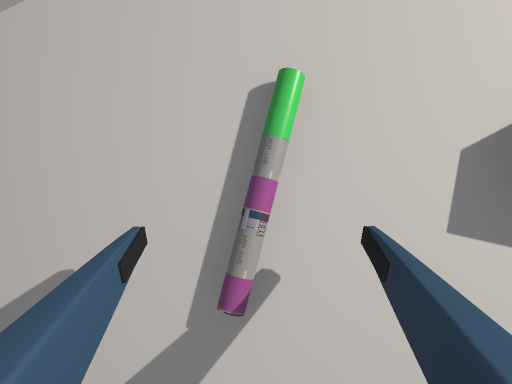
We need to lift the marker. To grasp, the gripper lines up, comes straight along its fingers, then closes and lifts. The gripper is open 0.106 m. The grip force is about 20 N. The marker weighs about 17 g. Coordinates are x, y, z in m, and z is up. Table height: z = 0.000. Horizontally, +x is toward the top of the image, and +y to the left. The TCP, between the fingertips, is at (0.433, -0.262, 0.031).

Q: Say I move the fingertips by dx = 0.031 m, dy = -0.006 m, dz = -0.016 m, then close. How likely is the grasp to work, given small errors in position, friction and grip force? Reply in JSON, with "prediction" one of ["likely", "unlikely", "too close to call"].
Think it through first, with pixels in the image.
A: Open fingertips: (168, 176) and (360, 176)
Their height above the table: 0.015 m
Way in: clear.
The fingers overlap it by 0.003 m from their tips.
They meet a corner or a slope.
That's too steep for friction to hold.
Answer: {"prediction": "unlikely"}
